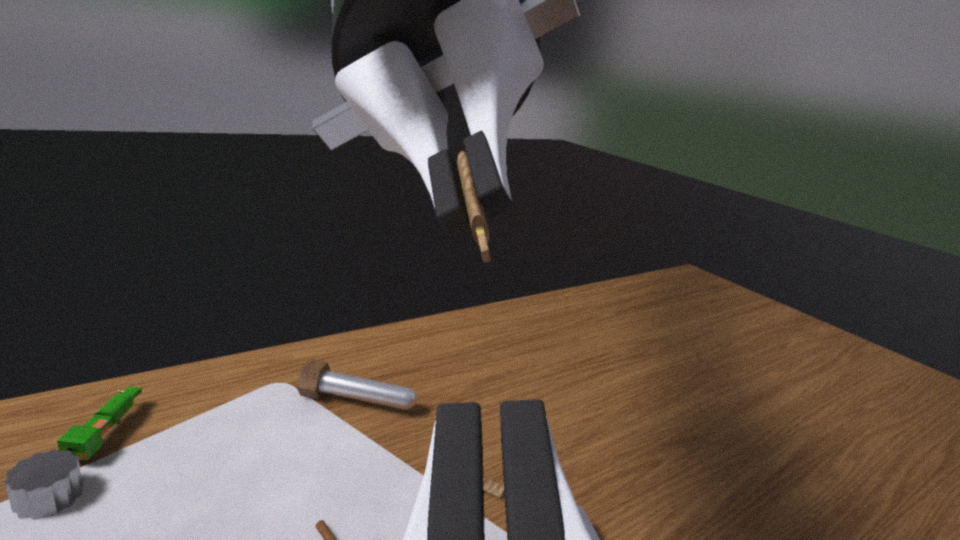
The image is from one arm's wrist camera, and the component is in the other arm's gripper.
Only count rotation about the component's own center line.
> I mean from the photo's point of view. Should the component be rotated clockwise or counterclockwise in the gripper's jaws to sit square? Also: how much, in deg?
17° counterclockwise
